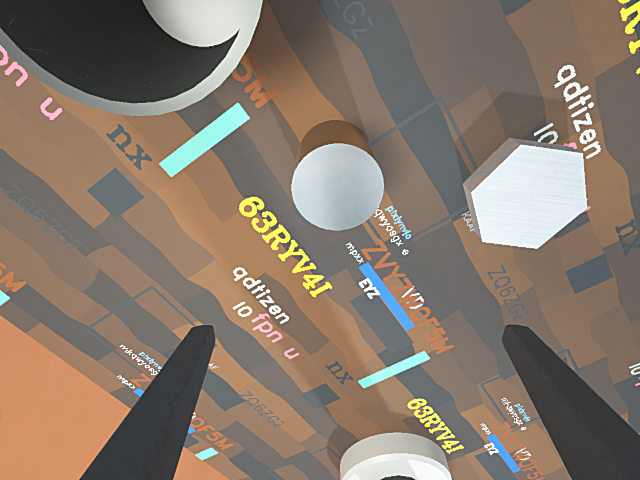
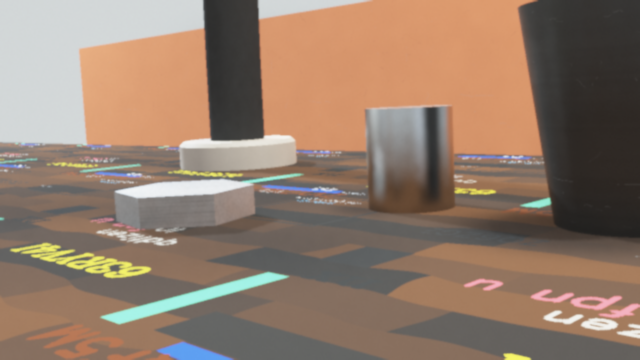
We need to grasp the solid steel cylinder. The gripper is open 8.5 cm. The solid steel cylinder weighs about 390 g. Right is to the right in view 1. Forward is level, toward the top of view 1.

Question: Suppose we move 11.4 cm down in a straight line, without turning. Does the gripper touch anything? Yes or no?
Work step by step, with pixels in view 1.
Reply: Path of the gripper's tip: [358, 333] to [341, 190]
Height above the table: 10.6 cm to -0.8 cm
After 10.6 cm, a finger hits the table at [255, 190].
Answer: Yes
